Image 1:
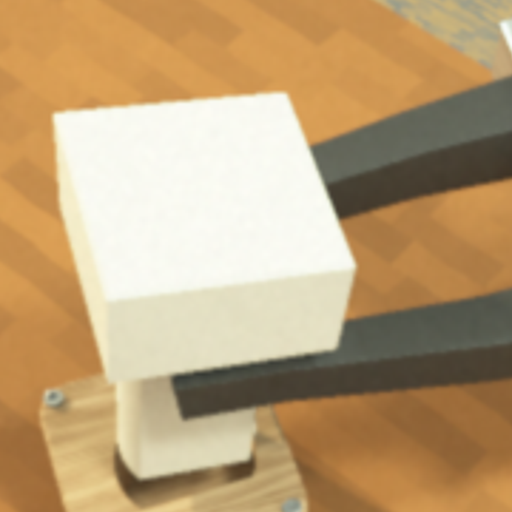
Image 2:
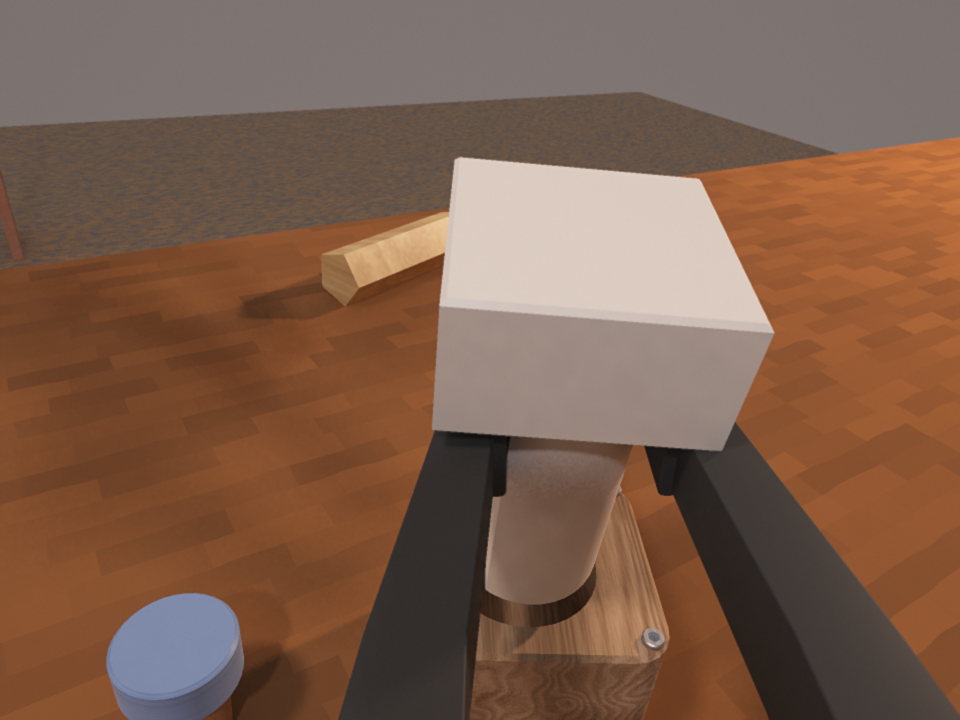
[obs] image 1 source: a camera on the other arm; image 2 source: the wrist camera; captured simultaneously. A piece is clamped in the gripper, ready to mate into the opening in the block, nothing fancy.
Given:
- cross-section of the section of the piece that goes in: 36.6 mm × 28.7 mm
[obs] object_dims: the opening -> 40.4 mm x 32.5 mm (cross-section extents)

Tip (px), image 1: (185,437)
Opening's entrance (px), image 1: (185,457)
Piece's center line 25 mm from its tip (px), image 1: (189,382)
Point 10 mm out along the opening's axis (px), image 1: (181,438)
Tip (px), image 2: (525,541)
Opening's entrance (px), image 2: (521,564)
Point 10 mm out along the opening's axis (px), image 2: (525,537)
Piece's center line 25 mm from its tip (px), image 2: (539,478)
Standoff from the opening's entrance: 9.9 mm
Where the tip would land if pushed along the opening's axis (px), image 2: (521,567)
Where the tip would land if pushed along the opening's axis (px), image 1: (189,456)

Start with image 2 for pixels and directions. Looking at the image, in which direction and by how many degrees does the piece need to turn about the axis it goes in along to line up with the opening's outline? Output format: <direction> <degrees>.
counterclockwise 2

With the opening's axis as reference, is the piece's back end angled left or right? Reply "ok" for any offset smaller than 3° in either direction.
ok

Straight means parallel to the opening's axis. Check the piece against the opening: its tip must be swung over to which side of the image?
Right

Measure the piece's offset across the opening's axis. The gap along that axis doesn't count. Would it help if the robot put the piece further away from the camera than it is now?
Yes

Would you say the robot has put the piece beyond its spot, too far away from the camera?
No

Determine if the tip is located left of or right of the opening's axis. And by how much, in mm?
0.2 mm right

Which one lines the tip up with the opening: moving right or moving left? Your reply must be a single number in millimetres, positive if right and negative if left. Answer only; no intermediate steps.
-0.2

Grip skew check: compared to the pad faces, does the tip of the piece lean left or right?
Left

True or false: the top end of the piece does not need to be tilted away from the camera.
False

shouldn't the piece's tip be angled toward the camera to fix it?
yes

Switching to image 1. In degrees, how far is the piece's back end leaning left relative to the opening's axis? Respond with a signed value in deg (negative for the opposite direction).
-8

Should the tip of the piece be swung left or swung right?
It should be swung right.
